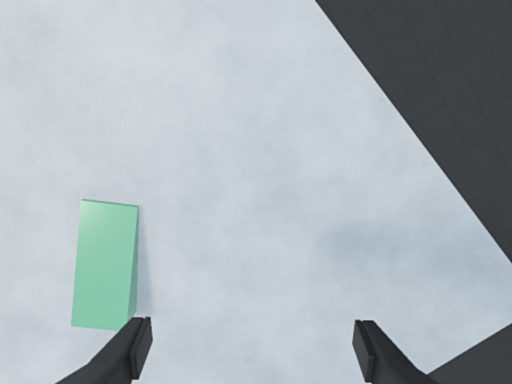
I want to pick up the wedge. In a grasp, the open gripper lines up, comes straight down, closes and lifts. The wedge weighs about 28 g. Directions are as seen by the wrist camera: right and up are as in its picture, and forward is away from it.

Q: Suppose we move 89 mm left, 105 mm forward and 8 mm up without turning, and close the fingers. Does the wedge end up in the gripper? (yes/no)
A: yes

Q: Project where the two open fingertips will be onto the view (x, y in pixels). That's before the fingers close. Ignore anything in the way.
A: (54, 251) and (162, 252)
